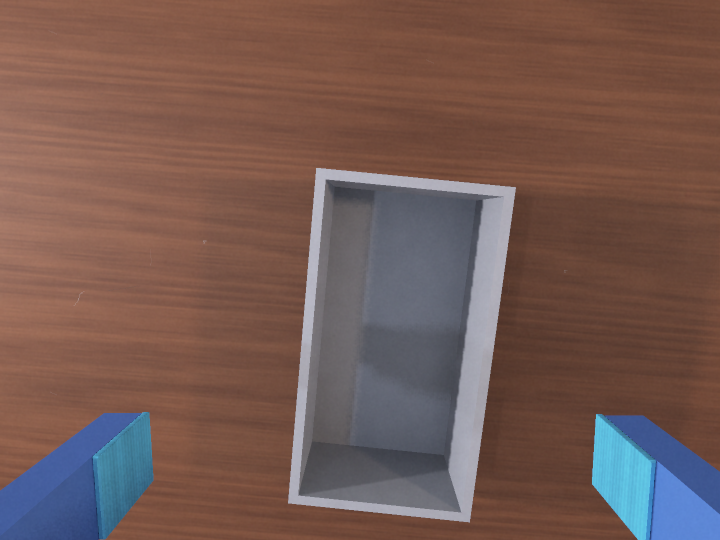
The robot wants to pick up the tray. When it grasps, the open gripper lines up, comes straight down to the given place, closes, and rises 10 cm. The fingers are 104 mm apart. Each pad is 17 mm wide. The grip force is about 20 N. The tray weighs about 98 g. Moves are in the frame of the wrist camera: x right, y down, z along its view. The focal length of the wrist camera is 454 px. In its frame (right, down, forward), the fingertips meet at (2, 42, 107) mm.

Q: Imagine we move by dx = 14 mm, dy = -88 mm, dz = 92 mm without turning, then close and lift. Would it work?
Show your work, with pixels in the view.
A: Open fingertips: (280, 165) and (517, 164)
Their height above the table: 23 mm
Way in: clear.
The fingers overlap it by 26 mm from their tips.
They meet a corner or a slope.
That's too steep for friction to hold.
Answer: No
